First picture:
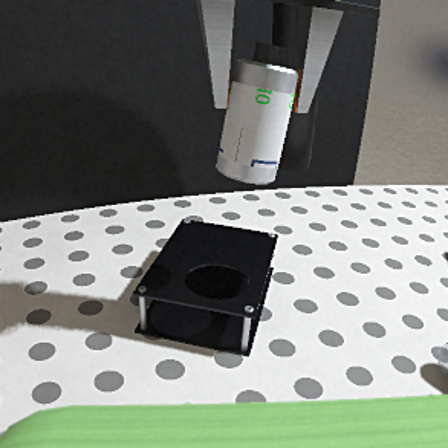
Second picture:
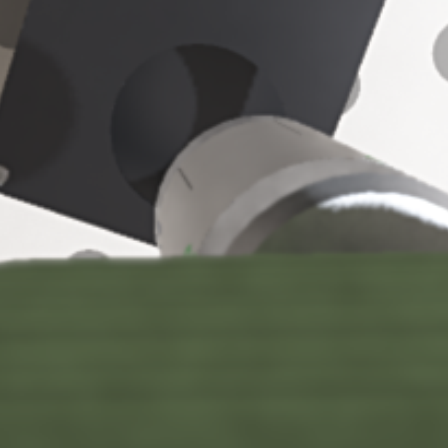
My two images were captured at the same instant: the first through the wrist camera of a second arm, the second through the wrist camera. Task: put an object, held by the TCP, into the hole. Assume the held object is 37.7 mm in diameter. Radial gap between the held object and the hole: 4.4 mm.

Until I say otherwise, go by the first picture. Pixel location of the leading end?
(245, 175)
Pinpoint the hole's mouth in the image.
(216, 280)
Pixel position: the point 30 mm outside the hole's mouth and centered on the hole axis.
(219, 243)
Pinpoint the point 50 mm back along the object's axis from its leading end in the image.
(260, 99)
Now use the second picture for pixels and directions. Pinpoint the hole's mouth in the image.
(198, 132)
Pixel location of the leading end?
(257, 217)
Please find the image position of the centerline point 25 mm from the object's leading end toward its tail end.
(284, 248)
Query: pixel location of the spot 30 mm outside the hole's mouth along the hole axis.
(193, 157)
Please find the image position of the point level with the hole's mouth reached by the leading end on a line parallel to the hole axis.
(250, 133)
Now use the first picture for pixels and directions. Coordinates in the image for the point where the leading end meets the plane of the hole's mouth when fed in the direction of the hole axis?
(235, 280)
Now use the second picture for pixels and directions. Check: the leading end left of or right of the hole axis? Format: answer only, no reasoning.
right
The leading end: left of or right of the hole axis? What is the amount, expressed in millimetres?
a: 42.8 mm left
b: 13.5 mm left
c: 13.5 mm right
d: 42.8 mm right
c
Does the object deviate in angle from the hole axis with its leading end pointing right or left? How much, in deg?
left, 8°
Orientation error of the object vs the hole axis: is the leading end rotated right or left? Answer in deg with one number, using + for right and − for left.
-8
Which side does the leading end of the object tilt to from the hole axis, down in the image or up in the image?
down
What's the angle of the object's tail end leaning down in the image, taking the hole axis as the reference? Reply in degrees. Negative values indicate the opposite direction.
-5
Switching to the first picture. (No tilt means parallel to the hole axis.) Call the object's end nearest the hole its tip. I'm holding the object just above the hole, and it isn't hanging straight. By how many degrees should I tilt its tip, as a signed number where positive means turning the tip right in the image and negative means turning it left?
7°
